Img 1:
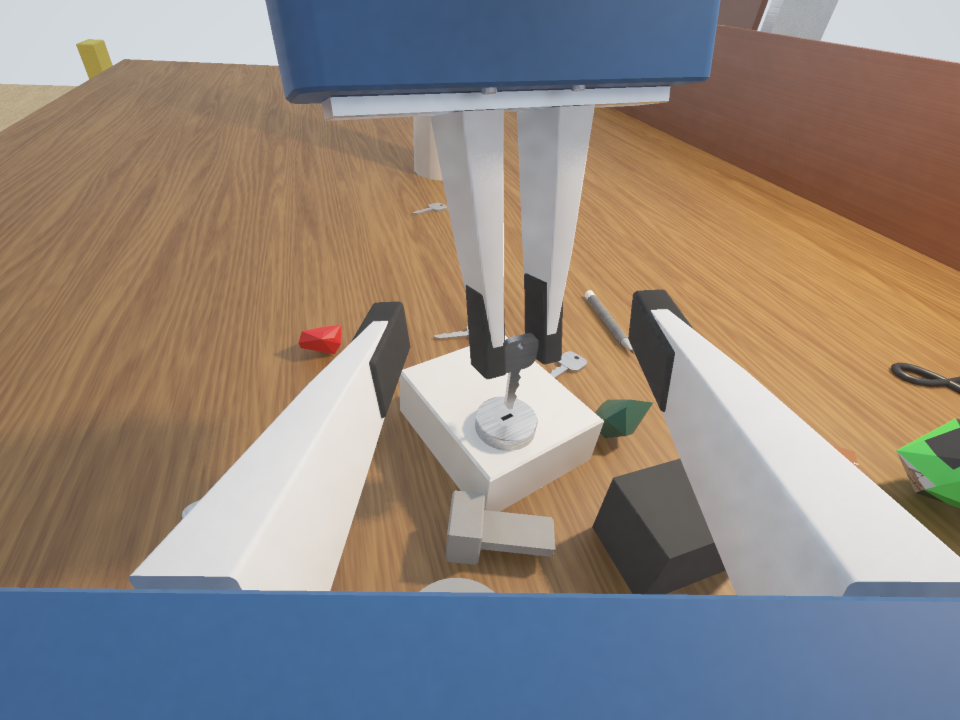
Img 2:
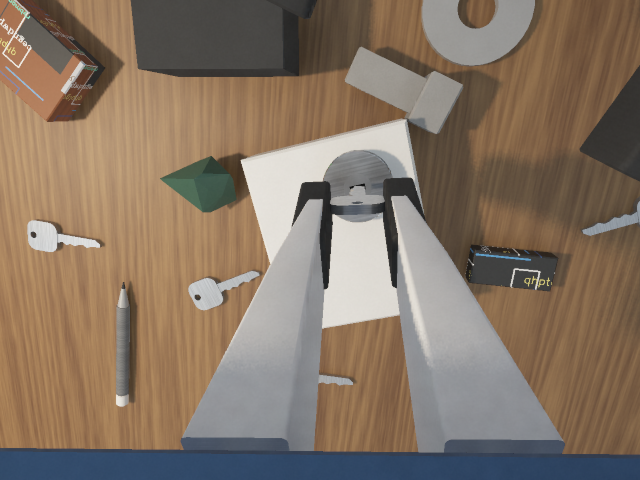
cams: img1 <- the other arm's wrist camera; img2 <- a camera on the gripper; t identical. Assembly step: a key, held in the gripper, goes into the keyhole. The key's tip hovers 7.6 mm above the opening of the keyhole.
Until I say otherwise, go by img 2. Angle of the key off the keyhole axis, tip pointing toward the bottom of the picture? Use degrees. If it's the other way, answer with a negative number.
1
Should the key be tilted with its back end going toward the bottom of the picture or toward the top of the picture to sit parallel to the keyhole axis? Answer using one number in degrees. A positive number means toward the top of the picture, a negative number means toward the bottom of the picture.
-1
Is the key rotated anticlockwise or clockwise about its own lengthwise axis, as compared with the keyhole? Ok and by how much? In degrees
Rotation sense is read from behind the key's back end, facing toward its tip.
clockwise, 10°
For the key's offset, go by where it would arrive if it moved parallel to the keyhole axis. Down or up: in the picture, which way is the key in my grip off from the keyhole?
up
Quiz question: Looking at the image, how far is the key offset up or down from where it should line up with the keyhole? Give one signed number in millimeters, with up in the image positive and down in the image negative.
+1 mm
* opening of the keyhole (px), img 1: (506, 417)
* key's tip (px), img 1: (510, 407)
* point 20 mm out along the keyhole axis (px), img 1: (511, 388)
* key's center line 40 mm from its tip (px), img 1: (519, 345)
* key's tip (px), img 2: (356, 188)
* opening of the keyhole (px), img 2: (357, 187)
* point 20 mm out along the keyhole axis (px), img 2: (356, 196)
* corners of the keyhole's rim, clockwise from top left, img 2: (349, 186), (364, 183), (365, 189), (350, 192)
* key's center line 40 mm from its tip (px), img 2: (357, 206)
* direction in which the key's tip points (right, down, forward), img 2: [0.08, -0.27, 0.96]
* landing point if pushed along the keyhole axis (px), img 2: (357, 185)
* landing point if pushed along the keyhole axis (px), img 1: (508, 418)
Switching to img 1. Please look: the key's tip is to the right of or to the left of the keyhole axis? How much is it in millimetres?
right, 1 mm
